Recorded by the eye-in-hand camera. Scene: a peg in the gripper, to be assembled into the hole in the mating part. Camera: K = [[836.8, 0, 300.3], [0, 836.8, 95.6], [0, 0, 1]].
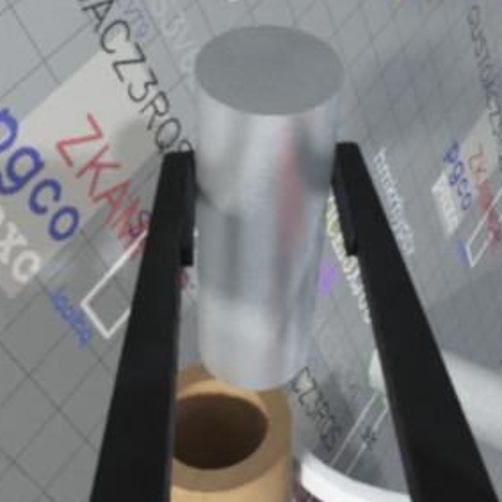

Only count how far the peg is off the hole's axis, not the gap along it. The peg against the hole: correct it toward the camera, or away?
toward the camera
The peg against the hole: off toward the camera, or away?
away
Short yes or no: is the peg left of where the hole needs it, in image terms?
No
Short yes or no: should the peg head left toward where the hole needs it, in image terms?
Yes
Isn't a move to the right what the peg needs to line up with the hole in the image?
No
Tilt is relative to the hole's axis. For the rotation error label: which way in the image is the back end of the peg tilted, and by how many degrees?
Right, 2°
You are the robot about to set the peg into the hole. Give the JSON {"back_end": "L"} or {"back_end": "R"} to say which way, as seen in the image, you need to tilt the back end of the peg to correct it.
{"back_end": "L"}
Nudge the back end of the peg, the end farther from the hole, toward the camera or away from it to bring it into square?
Away from it
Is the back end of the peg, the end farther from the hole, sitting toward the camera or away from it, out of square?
Toward the camera
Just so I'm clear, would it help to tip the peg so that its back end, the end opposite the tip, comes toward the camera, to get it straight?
No
